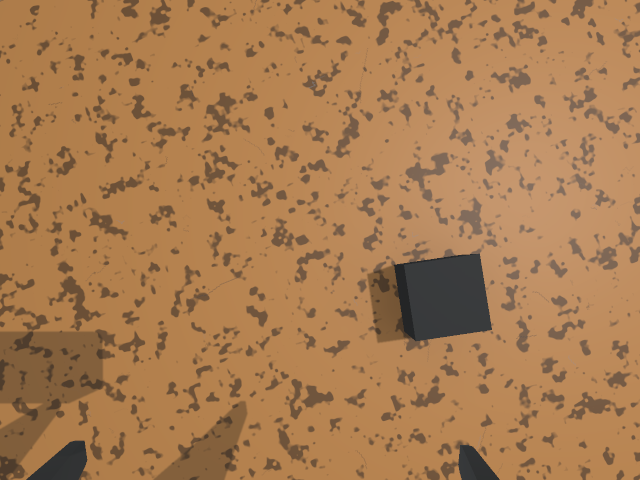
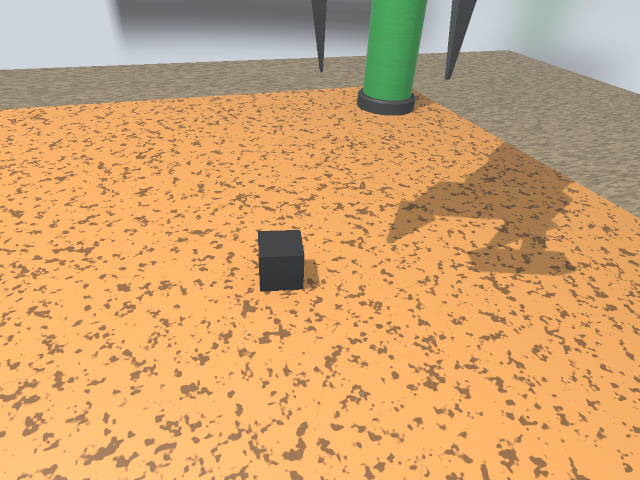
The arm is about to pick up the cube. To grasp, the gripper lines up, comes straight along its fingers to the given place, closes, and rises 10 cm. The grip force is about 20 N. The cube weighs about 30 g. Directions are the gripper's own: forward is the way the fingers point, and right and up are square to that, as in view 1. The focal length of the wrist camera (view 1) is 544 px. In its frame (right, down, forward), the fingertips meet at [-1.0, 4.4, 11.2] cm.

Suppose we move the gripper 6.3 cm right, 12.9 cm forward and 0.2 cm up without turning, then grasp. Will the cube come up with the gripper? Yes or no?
No

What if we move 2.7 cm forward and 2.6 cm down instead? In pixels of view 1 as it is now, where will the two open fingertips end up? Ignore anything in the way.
[139, 464] and [427, 467]
